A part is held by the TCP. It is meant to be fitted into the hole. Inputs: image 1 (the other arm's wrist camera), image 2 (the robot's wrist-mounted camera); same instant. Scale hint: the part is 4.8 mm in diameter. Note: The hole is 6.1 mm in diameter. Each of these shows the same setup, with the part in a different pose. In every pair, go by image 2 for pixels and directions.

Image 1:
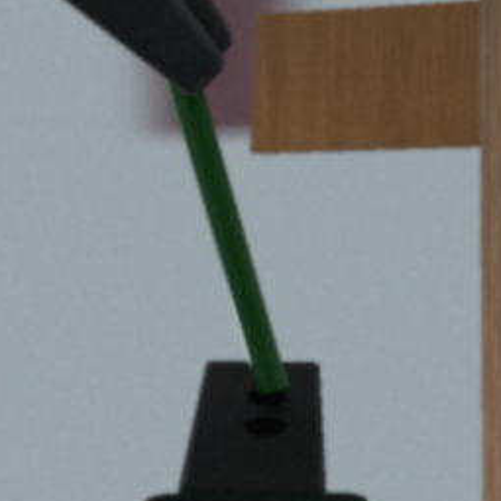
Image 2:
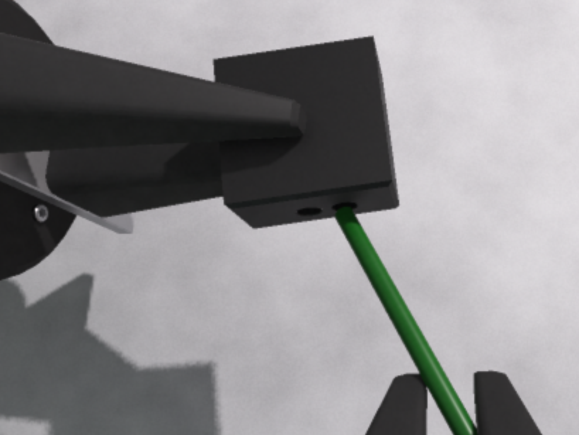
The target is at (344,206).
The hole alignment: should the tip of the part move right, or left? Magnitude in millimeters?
1 mm right
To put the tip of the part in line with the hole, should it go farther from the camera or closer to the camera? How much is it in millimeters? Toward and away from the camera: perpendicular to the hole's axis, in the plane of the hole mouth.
1 mm closer
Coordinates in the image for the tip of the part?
(342,212)
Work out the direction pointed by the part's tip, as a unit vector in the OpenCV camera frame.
[-0.46, -0.76, 0.46]
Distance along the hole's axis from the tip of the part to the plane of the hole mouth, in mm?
1 mm

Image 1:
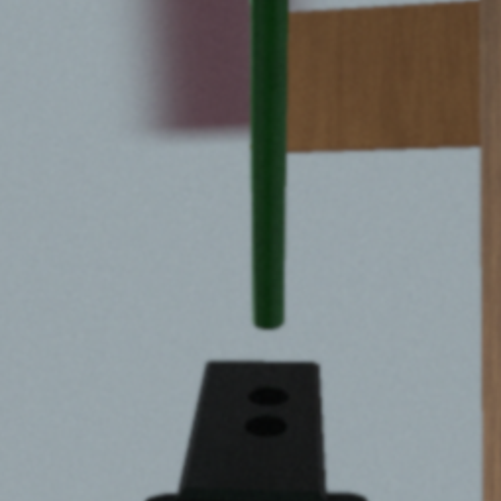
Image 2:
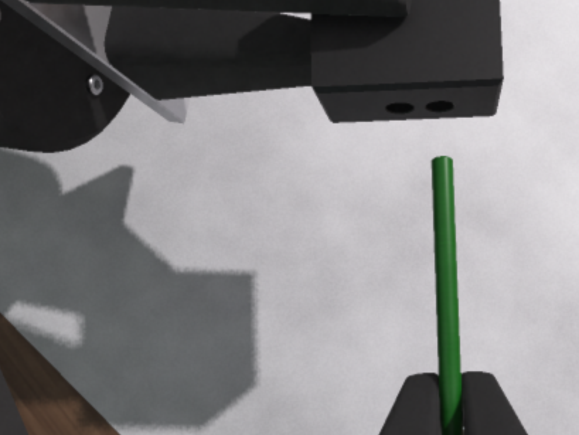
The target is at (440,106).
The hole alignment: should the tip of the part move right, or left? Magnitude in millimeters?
0 mm
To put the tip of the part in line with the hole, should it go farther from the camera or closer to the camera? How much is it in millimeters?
0 mm
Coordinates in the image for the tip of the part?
(442,158)
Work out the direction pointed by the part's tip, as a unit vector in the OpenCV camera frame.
[-0.03, -0.99, 0.11]
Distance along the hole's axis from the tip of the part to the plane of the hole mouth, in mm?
12 mm

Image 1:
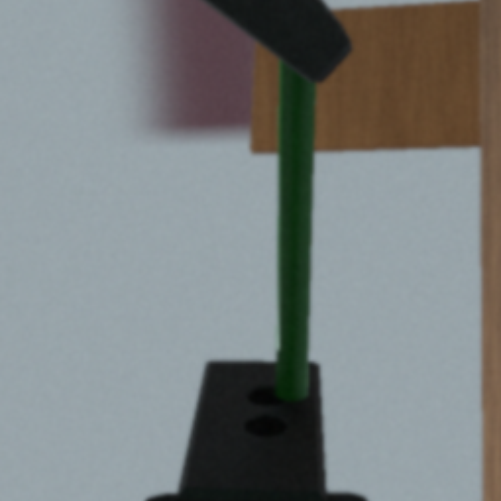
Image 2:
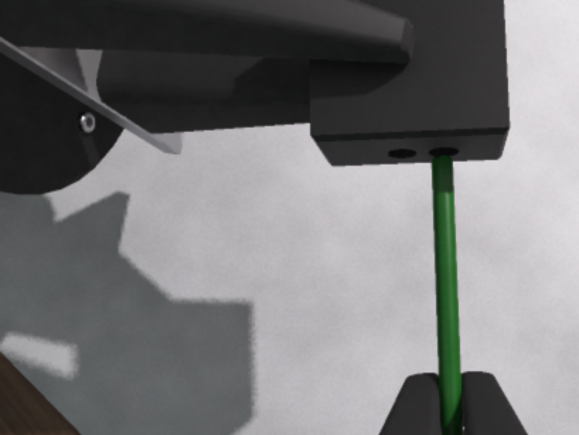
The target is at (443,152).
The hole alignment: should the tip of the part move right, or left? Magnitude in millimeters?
0 mm
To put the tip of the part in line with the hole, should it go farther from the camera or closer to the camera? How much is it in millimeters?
4 mm closer
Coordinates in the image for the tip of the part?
(442,158)
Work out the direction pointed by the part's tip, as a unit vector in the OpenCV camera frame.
[-0.03, -0.99, 0.11]
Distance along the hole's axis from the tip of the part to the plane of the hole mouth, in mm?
0 mm

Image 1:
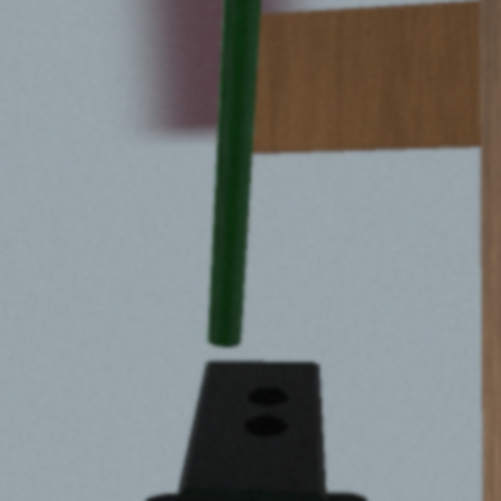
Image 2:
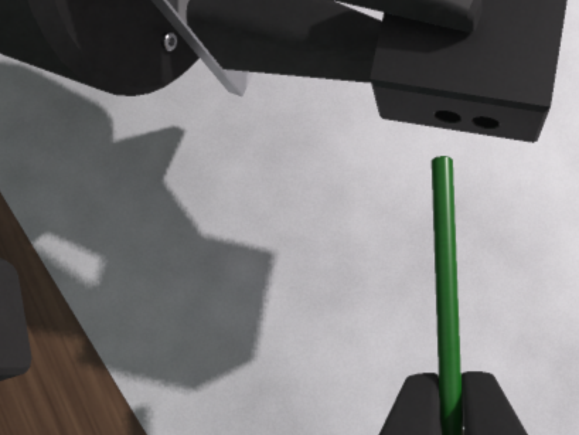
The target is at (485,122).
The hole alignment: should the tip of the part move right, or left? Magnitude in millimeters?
8 mm right
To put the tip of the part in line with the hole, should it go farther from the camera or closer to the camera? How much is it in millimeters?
5 mm farther
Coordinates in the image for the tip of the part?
(442,158)
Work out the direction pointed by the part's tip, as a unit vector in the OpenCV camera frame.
[-0.03, -0.99, 0.11]
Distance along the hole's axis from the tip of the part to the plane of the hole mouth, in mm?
12 mm

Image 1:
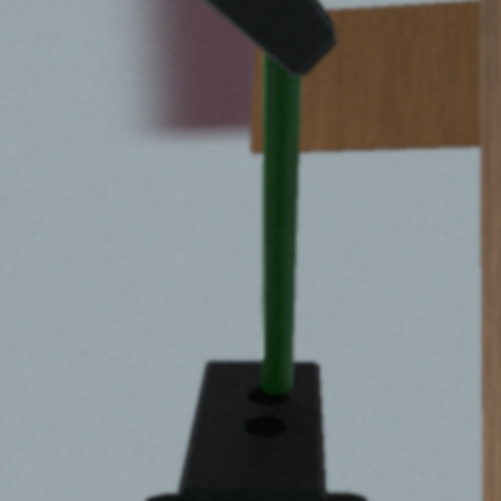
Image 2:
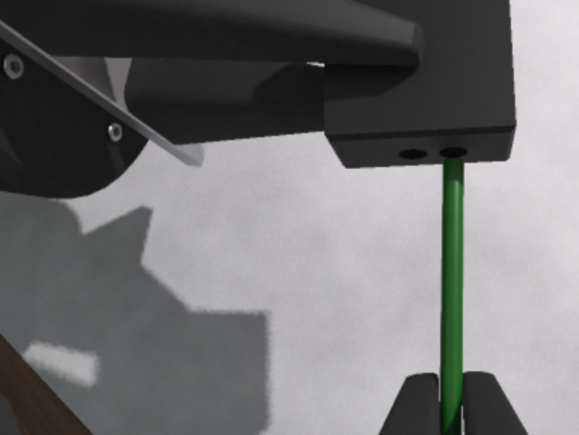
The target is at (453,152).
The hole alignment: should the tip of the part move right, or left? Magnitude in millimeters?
0 mm
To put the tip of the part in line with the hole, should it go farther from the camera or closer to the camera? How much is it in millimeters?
1 mm closer
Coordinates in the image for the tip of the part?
(453,160)
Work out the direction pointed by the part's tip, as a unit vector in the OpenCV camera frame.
[0.02, -0.99, 0.15]
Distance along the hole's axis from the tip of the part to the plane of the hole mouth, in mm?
1 mm

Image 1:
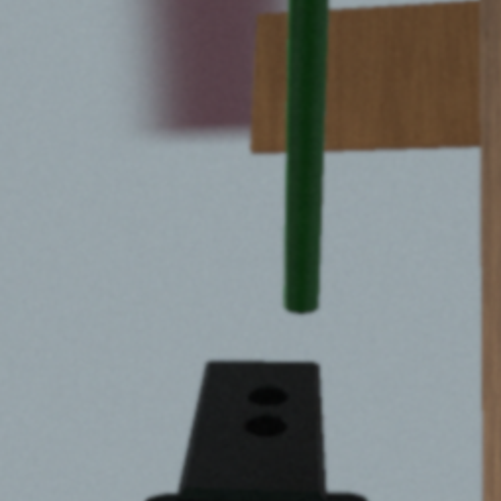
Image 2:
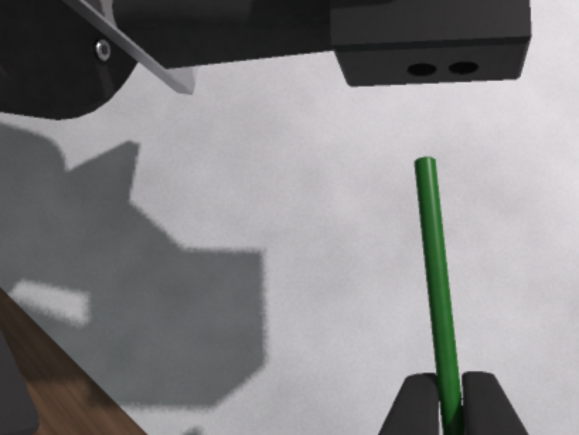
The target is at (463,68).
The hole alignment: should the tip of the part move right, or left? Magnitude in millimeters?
9 mm right
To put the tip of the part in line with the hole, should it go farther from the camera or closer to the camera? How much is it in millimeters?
5 mm closer
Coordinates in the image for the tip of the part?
(424,159)
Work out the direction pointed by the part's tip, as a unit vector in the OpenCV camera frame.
[-0.11, -0.99, 0.09]
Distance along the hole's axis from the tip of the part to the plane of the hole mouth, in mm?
18 mm
